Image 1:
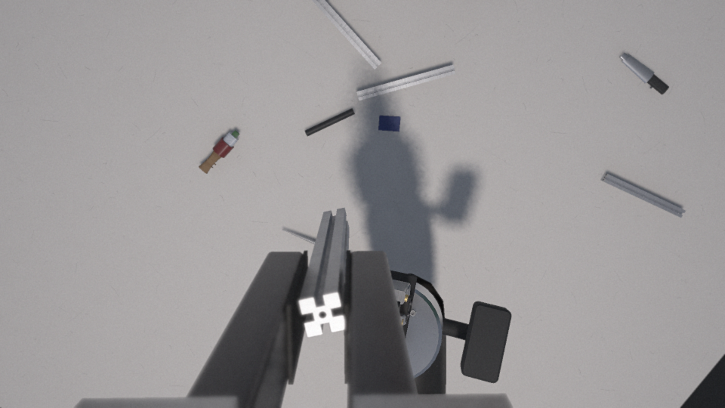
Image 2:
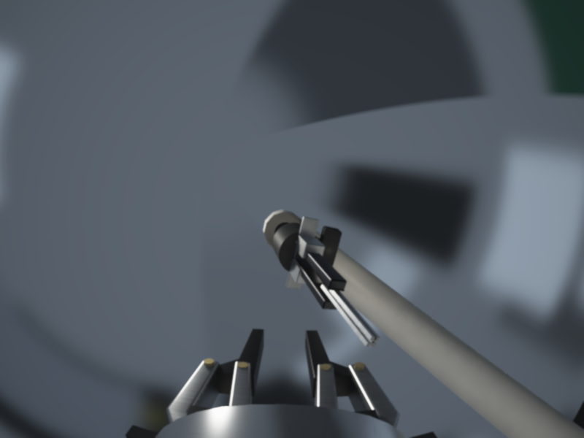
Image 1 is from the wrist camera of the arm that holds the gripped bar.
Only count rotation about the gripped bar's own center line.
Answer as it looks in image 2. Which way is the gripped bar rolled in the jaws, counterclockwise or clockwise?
Clockwise
